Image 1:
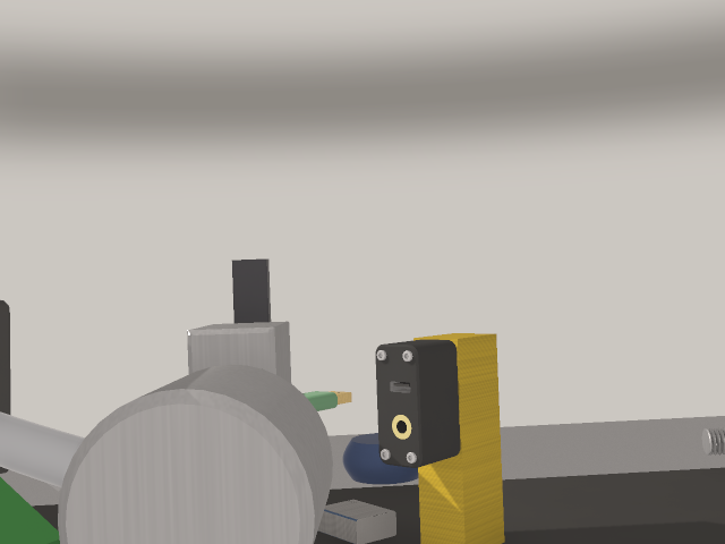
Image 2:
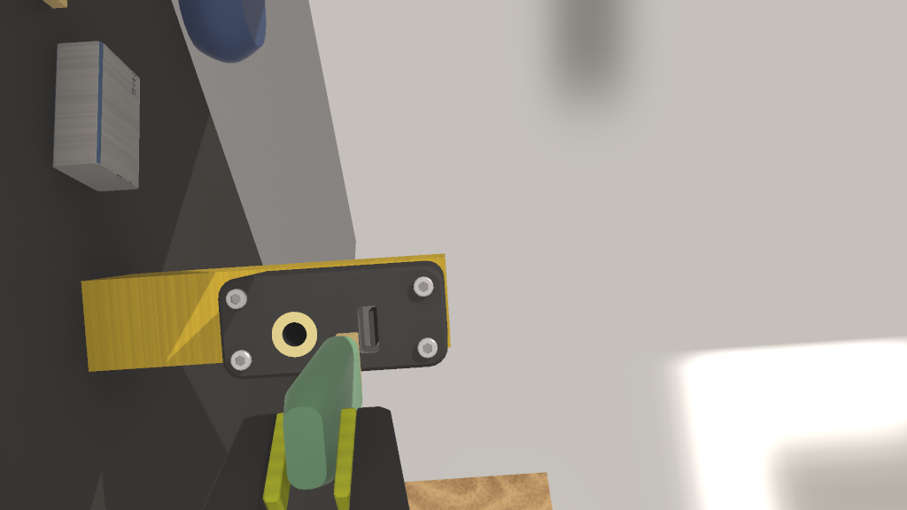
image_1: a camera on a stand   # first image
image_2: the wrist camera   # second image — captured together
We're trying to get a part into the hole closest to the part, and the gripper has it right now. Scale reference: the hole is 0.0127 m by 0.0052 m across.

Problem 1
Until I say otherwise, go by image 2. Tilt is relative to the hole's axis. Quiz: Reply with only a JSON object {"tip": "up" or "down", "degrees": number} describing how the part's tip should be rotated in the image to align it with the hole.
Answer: {"tip": "down", "degrees": 3}

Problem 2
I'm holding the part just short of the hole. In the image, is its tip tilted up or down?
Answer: Up

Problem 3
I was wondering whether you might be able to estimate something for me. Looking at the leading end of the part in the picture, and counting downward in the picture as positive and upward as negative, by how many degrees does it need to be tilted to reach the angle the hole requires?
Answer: +3°

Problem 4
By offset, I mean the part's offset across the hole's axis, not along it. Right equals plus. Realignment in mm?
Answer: -1 mm

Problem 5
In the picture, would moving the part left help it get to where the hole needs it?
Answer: Yes
